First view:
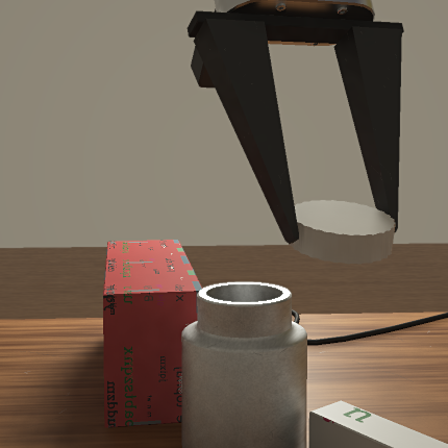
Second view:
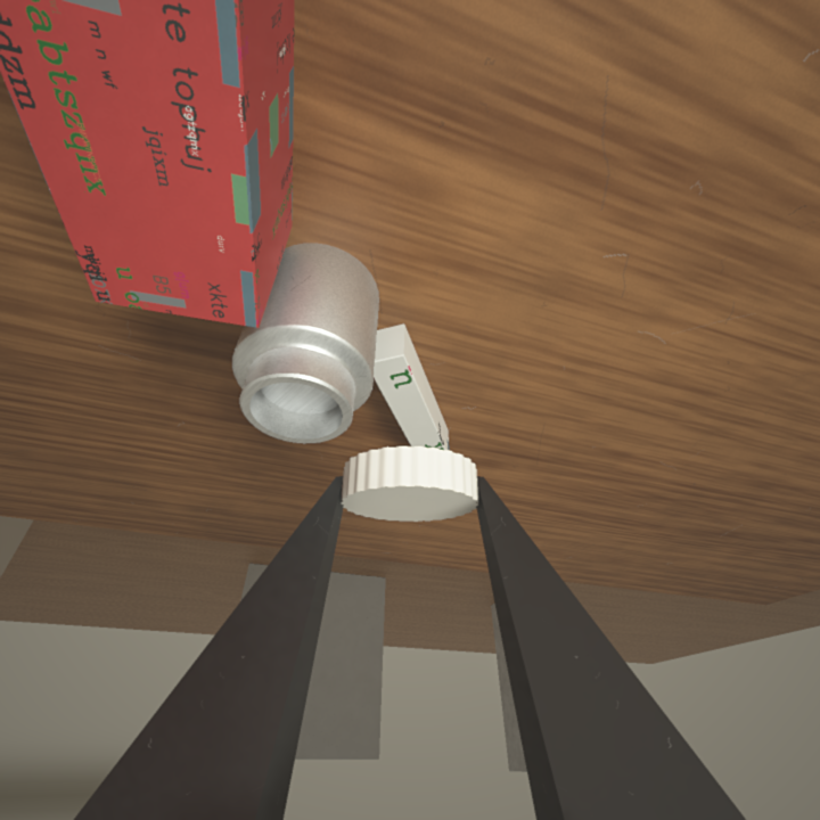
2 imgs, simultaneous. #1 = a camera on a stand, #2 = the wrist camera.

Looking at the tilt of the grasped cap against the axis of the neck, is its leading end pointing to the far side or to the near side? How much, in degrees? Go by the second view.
Near side, 12°

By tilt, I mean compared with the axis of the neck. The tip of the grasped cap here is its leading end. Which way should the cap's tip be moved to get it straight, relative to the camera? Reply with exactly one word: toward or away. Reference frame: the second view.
away

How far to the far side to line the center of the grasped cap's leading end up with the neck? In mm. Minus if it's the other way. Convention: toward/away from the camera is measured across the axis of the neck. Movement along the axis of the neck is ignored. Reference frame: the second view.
-1

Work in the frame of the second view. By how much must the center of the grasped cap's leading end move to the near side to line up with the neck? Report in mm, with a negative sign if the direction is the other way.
+1

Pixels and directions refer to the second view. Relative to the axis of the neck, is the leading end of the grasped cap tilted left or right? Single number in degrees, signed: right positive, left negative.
-1
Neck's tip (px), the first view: (244, 292)
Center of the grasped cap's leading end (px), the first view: (338, 243)
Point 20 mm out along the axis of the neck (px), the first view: (244, 249)
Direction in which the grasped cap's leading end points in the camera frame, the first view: [-0.07, 0.96, 0.26]
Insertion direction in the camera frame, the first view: [0.00, 1.00, 0.07]
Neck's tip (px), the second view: (296, 413)
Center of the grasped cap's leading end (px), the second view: (410, 471)
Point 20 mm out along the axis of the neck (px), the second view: (288, 456)
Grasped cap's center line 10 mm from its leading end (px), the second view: (409, 497)
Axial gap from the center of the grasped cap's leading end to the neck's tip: 21 mm
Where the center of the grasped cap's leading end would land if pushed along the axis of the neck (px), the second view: (410, 425)
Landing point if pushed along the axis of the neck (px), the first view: (338, 288)

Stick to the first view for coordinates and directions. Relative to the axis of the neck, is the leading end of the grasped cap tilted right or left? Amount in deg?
Left, 5°

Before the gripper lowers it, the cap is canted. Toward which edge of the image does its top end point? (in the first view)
Right
